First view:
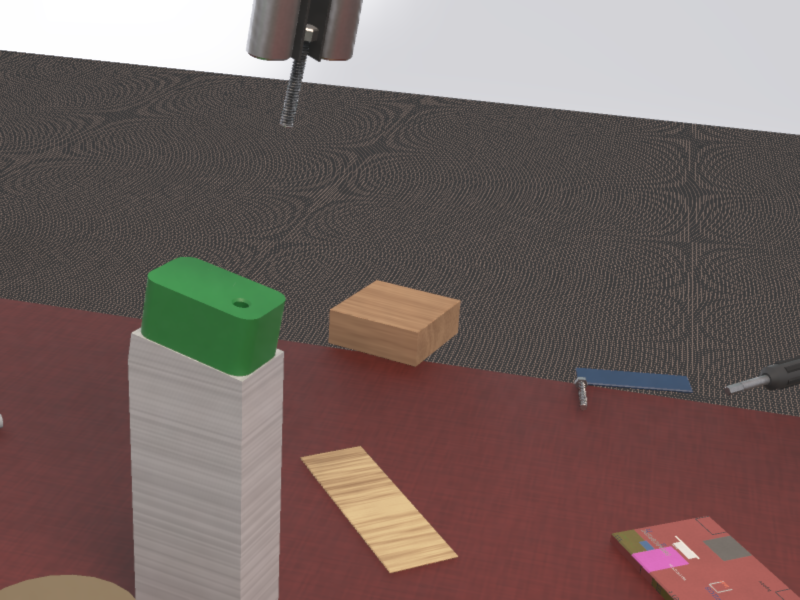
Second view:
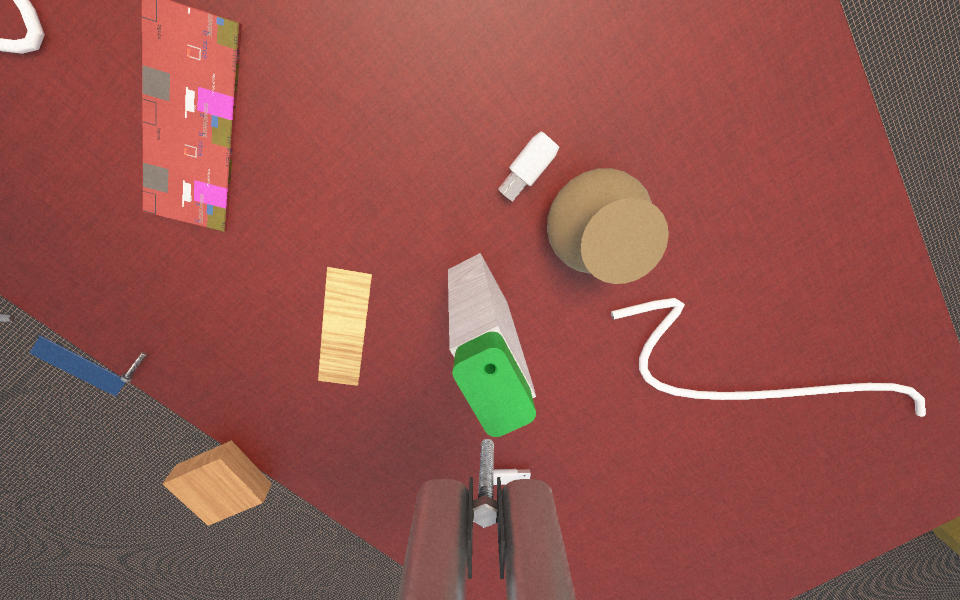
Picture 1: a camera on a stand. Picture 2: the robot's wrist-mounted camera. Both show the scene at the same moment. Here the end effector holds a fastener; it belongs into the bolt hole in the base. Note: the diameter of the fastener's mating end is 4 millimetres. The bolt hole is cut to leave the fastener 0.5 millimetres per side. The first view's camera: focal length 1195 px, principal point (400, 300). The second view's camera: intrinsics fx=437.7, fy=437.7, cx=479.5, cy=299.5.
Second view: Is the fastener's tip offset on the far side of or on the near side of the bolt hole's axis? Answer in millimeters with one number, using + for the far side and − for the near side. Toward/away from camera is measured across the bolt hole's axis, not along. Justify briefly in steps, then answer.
The second view: tip at (487, 443), bolt hole at (490, 369)
The first view: tip at (286, 125), bolt hole at (241, 302)
Let g be the gap along the axis, d the offset away from the second view's camera, and s the offset to the right in the second view
s ≈ -2.1 mm
In the second view it looks 22.5 mm out along the axis: 0.43 g + 0.9 d + 0.01 s = 22.5
In the first view it looks 54.2 mm out along the axis: 0.89 g + 0.36 d - 0.28 s = 54.2
Solving: g = 62.1 mm, d = -4.7 mm
=> -4.7

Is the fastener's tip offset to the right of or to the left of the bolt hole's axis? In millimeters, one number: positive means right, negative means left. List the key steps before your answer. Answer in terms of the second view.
Tip at (487, 443), bolt hole at (490, 369)
Gap along the axis ≈ 62.2 mm
Pushed straight in, it lands at (485, 360)
Its miss has a component of 4.6 px left
Scale that way ≈ 2.24 px/mm
Offset = 4.6 / 2.24 = 2.1 mm
=> -2.1

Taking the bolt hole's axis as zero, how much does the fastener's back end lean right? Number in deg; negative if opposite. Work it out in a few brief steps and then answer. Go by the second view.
Tip at (487, 443)
30 mm back along its center line: (485, 516)
If it were straight, that would be at (489, 517)
The difference has a component of 4.4 px left
At about 4.12 px/mm, that's 4.4 / 4.12 = 1.1 mm
Its back end leans asin(1.1 / 30) = 2° that way, so its tip points right
=> -2
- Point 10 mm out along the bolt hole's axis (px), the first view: (246, 275)
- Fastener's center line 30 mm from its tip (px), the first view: (306, 27)
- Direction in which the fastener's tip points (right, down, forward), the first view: [-0.24, 0.88, 0.42]
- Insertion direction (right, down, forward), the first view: [-0.20, 0.88, 0.43]
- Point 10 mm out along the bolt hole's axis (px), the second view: (490, 380)
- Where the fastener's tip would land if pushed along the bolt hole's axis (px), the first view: (254, 308)

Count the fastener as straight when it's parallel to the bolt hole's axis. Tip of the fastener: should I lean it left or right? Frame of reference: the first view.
Right.

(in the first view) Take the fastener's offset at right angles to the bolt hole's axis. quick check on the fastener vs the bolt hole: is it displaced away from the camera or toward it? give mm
toward the camera, 2.4 mm

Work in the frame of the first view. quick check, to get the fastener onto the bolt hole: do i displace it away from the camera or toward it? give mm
away from the camera, 2.4 mm
